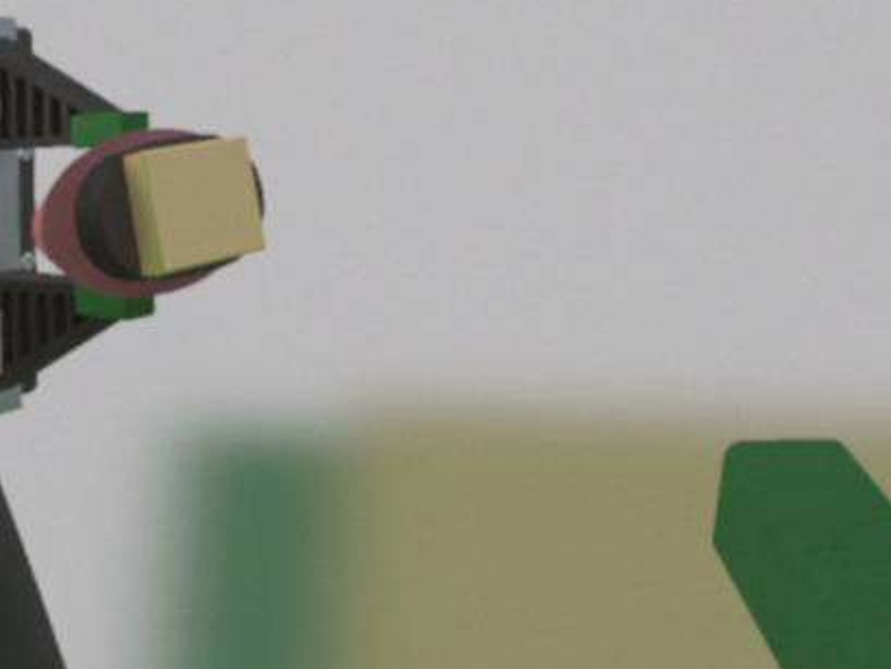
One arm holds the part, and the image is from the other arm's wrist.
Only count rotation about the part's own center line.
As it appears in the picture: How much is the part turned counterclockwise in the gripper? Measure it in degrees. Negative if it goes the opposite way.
6
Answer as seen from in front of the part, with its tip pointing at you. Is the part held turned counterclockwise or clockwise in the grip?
Counterclockwise
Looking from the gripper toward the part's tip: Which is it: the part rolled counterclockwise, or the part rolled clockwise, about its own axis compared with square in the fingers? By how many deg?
6 degrees clockwise
